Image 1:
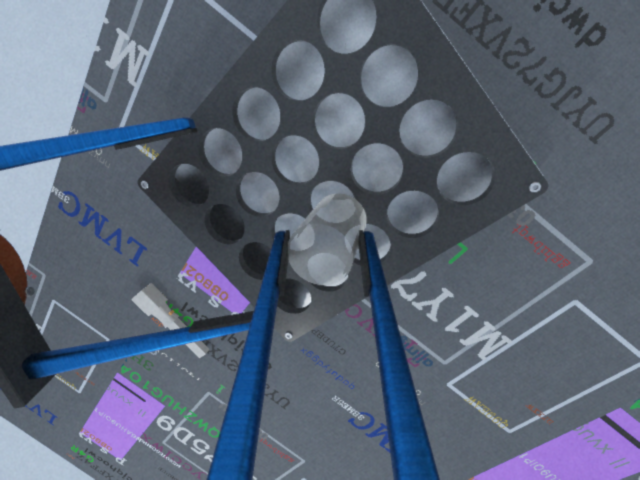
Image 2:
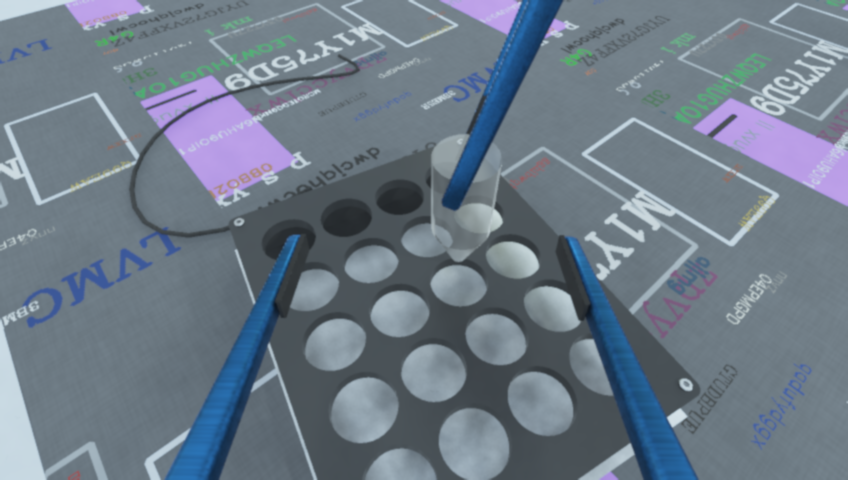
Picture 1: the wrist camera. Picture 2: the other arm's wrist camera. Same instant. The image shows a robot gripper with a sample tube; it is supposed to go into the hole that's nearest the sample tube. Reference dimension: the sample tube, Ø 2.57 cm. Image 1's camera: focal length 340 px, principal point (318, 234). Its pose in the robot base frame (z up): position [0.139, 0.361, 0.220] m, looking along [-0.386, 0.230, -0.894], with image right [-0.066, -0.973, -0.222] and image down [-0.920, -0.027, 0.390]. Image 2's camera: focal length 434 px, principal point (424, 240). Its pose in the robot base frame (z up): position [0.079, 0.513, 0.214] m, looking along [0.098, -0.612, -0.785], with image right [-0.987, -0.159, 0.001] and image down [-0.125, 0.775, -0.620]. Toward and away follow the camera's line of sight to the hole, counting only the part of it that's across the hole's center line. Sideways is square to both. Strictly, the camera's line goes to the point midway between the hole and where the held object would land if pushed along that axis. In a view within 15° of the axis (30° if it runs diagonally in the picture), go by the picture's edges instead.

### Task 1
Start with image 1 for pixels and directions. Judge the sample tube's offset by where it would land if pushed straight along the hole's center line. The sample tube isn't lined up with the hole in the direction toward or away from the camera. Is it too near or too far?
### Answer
Too near

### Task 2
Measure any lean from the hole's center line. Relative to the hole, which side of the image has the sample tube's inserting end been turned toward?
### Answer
Right

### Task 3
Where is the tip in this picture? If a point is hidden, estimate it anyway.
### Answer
(347, 204)

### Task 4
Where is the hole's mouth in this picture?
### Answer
(331, 204)

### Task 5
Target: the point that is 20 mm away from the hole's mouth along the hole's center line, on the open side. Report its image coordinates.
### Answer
(324, 216)

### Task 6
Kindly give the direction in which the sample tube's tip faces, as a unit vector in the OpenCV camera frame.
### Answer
[0.25, -0.38, 0.89]

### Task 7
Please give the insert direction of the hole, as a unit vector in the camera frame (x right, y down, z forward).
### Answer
[0.22, -0.39, 0.89]

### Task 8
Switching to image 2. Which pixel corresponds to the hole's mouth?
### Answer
(459, 281)

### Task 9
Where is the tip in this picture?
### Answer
(458, 256)

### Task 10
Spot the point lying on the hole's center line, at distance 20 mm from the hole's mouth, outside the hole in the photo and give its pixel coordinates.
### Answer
(462, 256)

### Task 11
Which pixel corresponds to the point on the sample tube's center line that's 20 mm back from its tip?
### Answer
(460, 230)

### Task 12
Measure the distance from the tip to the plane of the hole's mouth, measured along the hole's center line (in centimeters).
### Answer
0.59

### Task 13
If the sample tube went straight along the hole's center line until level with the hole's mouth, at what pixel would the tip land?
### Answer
(457, 263)

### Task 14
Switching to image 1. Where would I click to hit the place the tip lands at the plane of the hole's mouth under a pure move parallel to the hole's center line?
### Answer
(349, 201)

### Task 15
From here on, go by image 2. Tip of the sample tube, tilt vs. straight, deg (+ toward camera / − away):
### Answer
-1.5°

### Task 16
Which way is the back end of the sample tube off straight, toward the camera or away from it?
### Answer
Toward the camera, by 1.5°.
